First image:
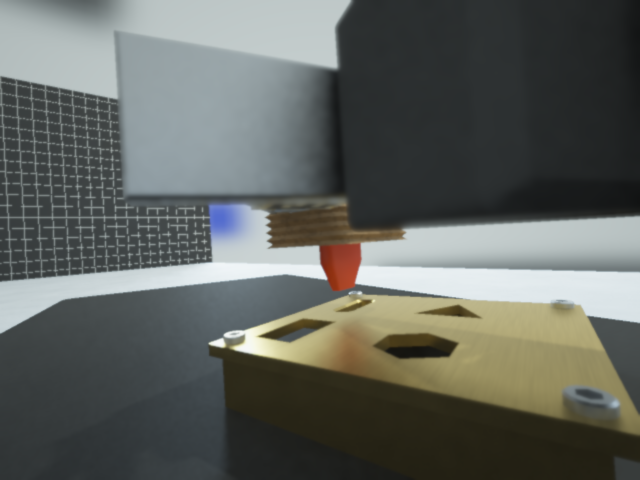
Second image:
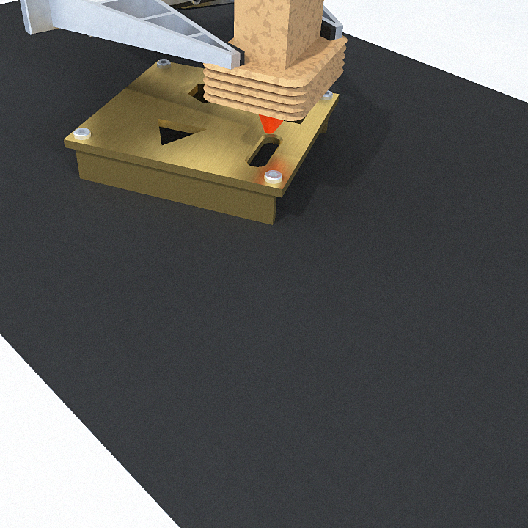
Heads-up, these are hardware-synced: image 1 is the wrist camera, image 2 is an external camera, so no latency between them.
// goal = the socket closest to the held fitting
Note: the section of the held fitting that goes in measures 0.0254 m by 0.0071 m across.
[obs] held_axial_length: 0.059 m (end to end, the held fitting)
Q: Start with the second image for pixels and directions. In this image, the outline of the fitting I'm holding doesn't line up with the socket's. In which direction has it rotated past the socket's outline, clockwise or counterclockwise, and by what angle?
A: Clockwise, 4°.

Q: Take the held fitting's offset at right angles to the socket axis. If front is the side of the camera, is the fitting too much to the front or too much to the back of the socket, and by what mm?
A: Too much to the back, 5 mm.

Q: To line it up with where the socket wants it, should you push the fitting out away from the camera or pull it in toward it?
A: Pull in

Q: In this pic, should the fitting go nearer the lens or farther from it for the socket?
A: Nearer

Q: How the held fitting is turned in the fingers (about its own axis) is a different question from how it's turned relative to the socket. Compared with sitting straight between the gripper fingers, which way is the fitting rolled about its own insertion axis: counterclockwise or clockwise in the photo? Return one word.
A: counterclockwise

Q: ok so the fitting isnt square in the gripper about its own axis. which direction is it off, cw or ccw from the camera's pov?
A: ccw

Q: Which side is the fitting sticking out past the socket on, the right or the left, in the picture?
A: right

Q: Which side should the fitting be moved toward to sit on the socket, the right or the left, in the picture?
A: left
